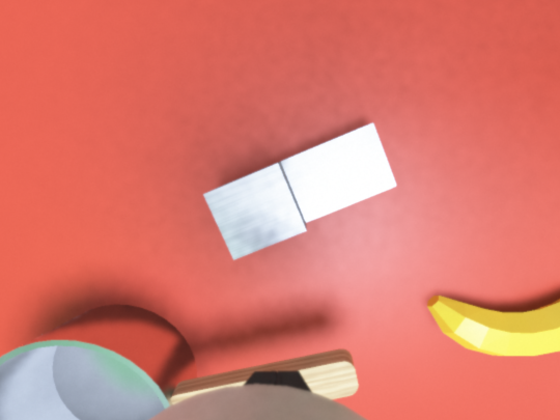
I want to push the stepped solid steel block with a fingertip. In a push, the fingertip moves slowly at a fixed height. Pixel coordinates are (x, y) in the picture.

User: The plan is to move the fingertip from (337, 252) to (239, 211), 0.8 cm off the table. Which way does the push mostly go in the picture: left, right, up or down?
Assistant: left

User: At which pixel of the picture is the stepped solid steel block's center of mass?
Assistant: (287, 194)

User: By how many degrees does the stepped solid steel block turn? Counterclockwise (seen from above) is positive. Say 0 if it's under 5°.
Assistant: -28
